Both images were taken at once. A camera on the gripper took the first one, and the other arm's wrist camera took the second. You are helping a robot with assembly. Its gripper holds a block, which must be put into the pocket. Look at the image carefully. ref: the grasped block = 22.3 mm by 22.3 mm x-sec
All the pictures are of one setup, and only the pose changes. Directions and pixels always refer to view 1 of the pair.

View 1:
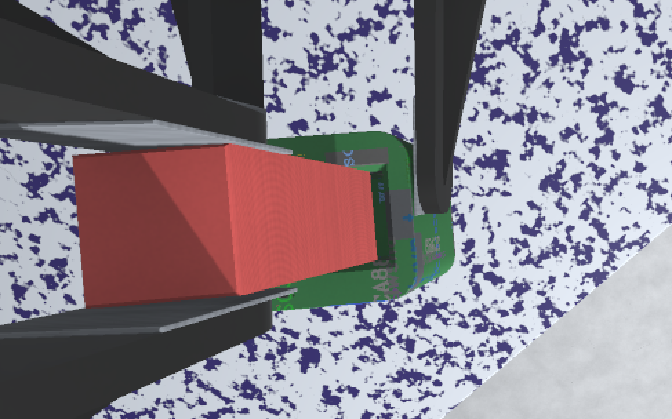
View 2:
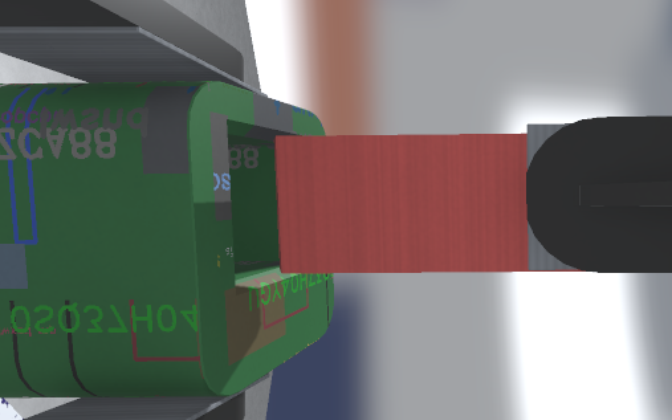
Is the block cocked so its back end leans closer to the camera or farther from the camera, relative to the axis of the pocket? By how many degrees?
0°
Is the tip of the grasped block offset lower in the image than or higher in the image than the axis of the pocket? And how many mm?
0 mm
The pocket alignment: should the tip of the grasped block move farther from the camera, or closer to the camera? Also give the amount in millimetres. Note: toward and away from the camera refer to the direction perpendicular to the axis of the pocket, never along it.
0 mm
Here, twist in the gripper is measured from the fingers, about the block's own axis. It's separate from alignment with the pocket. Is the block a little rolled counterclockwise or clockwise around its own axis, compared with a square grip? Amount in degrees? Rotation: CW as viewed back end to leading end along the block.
Counterclockwise, 3°
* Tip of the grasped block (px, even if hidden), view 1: [329, 219]

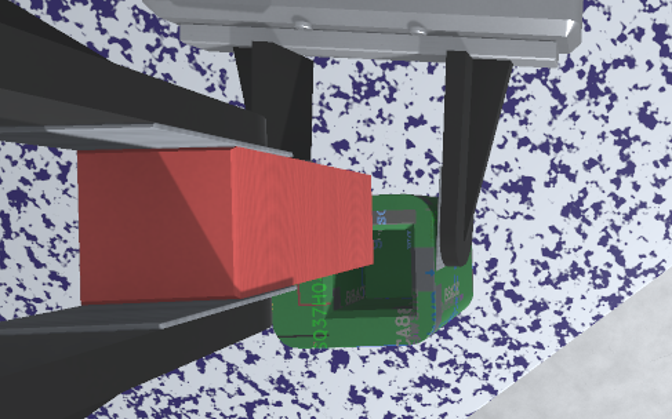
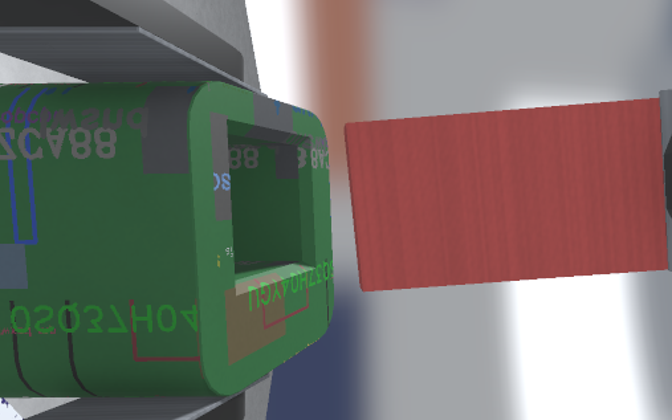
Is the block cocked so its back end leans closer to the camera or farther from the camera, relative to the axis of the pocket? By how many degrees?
Closer, 4°
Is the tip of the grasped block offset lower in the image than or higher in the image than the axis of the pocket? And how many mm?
Higher, 15 mm
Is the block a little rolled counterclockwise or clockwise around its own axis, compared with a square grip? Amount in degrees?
0°
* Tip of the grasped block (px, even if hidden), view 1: [327, 220]

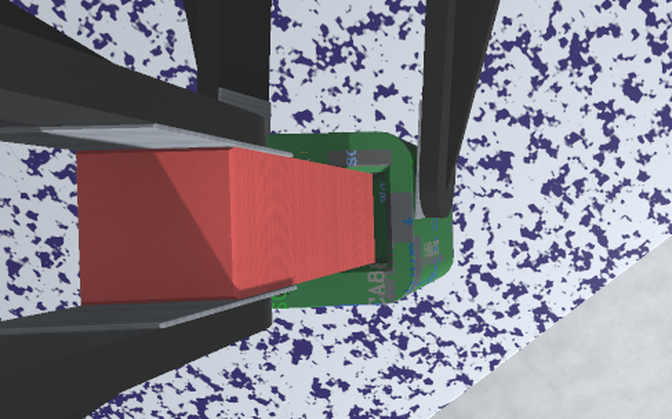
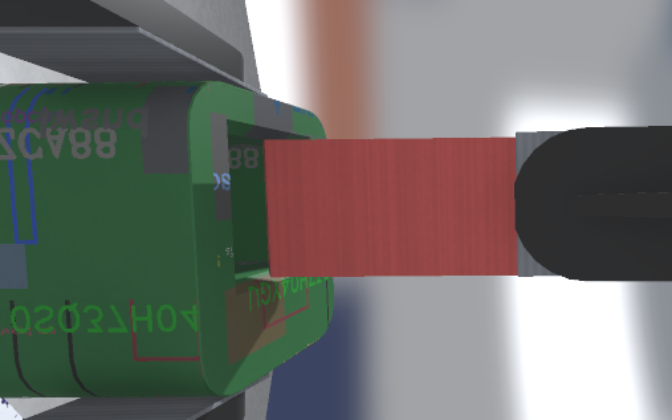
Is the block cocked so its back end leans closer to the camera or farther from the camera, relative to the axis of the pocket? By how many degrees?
0°
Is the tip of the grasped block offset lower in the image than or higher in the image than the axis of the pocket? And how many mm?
0 mm
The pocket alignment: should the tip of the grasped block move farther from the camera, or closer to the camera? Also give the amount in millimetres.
0 mm
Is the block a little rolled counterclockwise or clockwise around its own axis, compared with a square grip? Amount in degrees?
0°
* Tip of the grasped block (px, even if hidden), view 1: [329, 219]

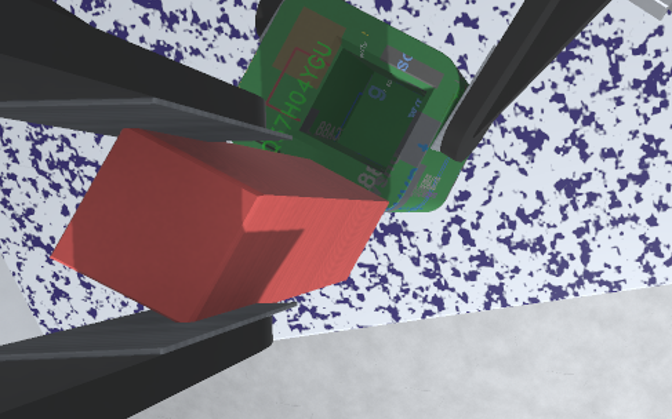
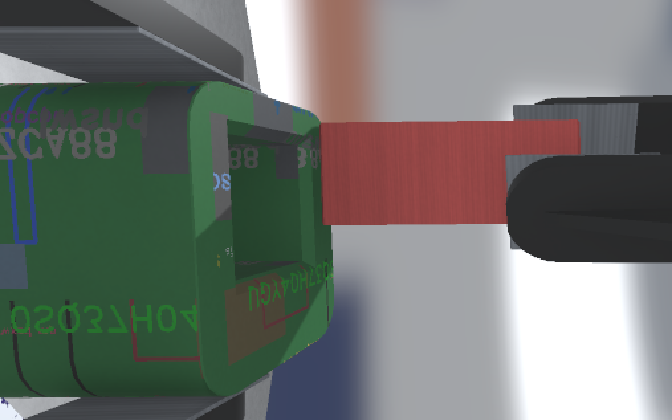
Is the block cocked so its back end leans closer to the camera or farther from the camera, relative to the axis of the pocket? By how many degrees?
0°
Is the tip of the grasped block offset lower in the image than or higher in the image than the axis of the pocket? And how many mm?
Lower, 29 mm
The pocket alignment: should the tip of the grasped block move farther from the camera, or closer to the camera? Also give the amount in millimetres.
Closer, 2 mm
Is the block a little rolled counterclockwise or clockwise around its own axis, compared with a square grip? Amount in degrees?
Clockwise, 30°
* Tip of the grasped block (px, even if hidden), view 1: [329, 219]
